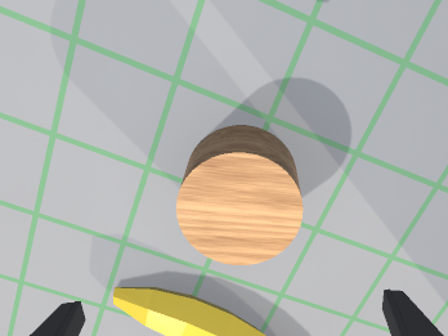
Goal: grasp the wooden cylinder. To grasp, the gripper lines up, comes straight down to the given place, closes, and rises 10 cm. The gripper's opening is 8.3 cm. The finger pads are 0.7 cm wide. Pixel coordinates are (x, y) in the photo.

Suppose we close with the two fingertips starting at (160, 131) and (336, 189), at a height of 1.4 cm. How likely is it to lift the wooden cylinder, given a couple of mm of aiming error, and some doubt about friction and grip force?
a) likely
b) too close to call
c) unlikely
b
